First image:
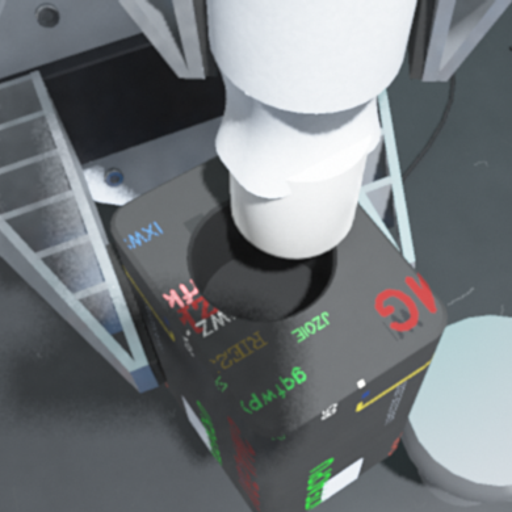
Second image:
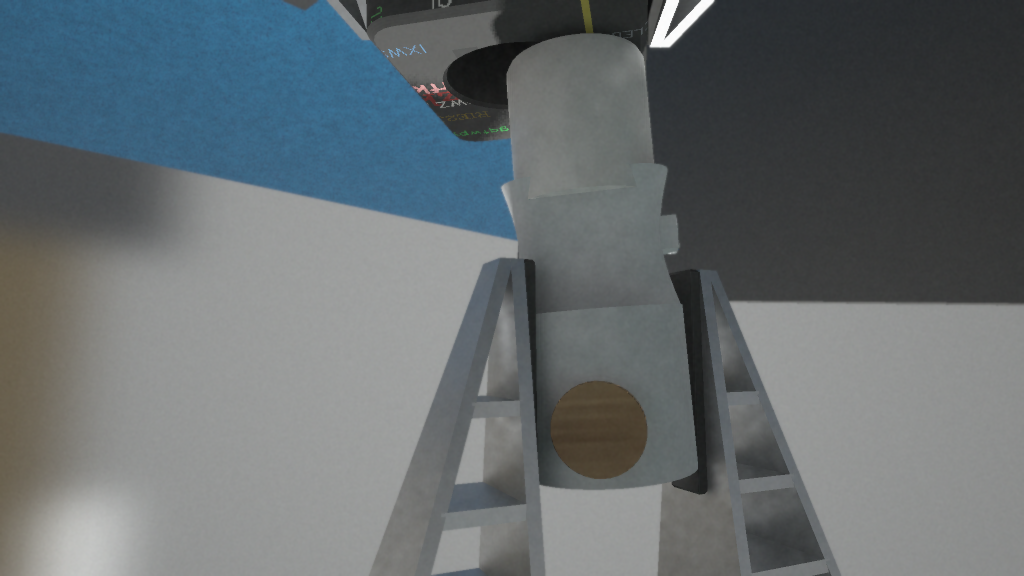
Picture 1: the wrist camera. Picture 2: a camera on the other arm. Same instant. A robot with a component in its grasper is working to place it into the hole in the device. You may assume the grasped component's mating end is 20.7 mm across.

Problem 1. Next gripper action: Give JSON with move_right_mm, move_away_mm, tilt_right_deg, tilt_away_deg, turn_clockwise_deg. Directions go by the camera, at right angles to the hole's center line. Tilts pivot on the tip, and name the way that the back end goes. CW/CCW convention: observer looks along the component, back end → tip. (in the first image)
{"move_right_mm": -5.1, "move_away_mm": -8.7, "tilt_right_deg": -2, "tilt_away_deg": 0, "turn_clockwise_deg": 0}
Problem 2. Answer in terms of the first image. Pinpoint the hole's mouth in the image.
(262, 255)
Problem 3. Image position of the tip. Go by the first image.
(293, 208)
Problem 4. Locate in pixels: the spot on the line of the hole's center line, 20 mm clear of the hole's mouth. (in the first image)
(259, 180)
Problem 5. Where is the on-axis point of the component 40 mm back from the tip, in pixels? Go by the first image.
(309, 17)
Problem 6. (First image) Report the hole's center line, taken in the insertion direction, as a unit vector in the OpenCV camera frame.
[-0.06, 0.39, 0.92]
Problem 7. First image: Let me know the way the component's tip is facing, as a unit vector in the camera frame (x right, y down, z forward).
[-0.09, 0.39, 0.91]
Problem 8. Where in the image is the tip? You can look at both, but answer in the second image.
(573, 65)
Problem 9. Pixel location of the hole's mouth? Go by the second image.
(520, 79)
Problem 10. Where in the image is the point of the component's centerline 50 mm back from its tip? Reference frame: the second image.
(602, 400)
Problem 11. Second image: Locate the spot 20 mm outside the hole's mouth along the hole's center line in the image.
(525, 201)
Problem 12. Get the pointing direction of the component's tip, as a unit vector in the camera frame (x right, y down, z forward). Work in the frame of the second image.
[-0.07, -0.99, 0.09]
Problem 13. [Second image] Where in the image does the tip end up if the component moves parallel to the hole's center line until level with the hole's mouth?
(573, 60)
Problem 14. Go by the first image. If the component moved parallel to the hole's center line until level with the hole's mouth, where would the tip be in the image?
(293, 211)
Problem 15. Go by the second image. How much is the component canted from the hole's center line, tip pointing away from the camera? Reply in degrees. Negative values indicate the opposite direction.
-1
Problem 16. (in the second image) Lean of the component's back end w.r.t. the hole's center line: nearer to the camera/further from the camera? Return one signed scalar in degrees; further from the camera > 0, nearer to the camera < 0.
+1
